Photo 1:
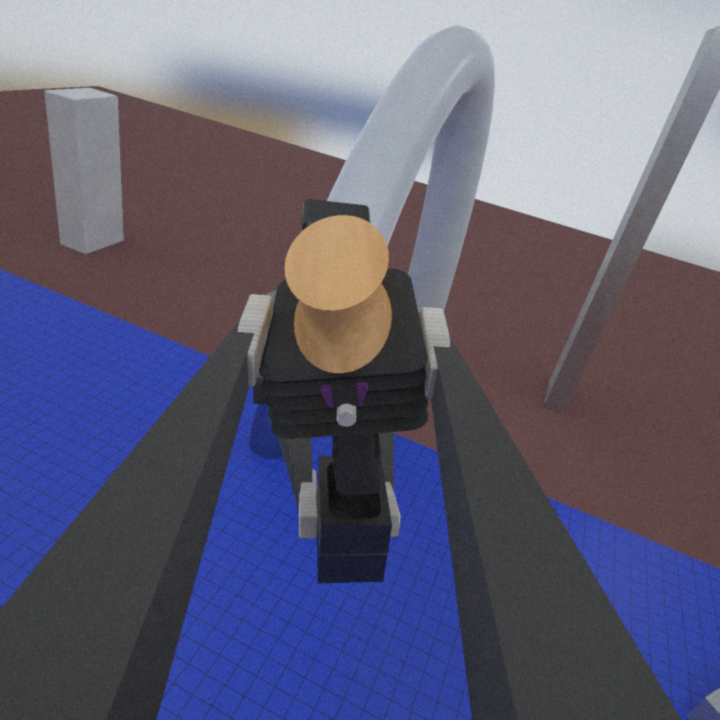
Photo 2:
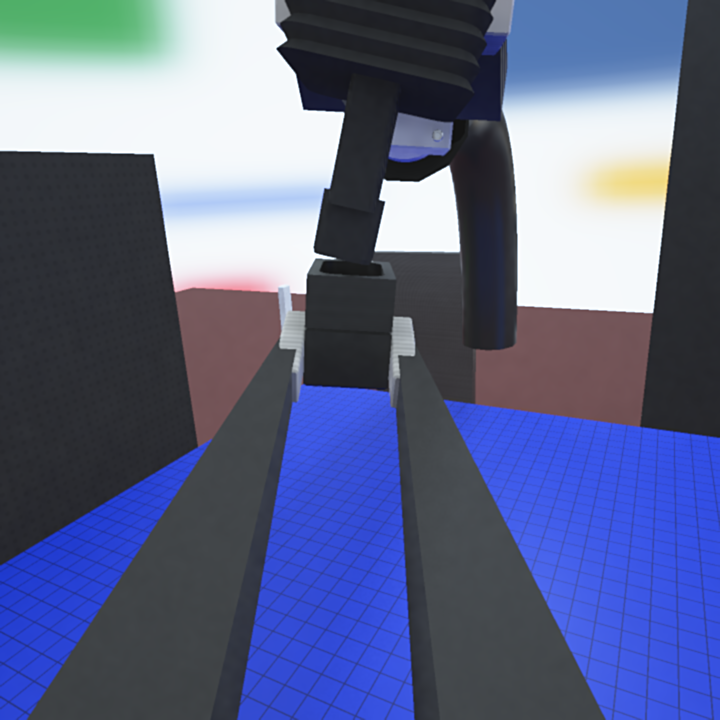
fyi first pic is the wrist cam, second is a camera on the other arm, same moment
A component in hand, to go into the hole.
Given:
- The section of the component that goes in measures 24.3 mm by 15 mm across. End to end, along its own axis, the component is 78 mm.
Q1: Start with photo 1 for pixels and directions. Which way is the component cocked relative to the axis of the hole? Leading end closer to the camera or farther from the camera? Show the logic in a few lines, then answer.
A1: If it were straight, the component would be seen about 46° from end-on
It's seen about 45° from end-on
Its rear end leans 46 - 45 = 1° closer to the camera, so its leading end points farther from the camera
Answer: farther
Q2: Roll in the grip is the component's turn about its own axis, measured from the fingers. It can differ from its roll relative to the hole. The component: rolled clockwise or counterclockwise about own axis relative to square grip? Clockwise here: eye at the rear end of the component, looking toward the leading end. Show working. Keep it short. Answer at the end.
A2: Across its leading end, its midline runs from [338, 470] to [380, 467]
Square in the fingers, that would run from [338, 469] to [380, 467]
So it's rolled about 2° counterclockwise
Answer: counterclockwise
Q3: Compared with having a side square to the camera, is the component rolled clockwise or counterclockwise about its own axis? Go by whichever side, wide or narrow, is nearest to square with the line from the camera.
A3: clockwise
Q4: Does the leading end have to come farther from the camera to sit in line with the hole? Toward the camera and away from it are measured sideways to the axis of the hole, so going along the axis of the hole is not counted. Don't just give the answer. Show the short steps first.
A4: Photo 1: leading end at [359, 468], hole at [353, 488]
Photo 2: leading end at [344, 255], hole at [352, 267]
Let g be the gap along the axis, d the offset away from photo 1's camera, and s the offset to the right in photo 1
s ≈ 1.4 mm
In photo 1 it looks 6.5 mm out along the axis: 0.7 g + 0.72 d = 6.5
In photo 2 it looks 3.2 mm out along the axis: 0.99 g - 0.14 d + 0.02 s = 3.2
Solving: g = 3.9 mm, d = 5.2 mm
Answer: no
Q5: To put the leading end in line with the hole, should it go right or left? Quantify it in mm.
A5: left, 1.4 mm
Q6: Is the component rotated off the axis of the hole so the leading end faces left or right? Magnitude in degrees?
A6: right, 9 deg
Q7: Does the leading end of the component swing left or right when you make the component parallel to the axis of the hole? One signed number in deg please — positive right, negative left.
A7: -9
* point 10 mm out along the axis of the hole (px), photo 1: [355, 466]
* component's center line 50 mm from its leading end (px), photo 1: [346, 346]
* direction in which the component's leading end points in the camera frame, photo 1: [0.07, 0.82, 0.57]
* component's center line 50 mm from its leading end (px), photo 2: [386, 48]
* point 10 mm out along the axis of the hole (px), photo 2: [354, 230]
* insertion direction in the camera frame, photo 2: [-0.06, 0.95, 0.30]
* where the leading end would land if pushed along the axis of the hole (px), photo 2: [343, 269]
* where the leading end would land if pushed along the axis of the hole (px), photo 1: [358, 477]
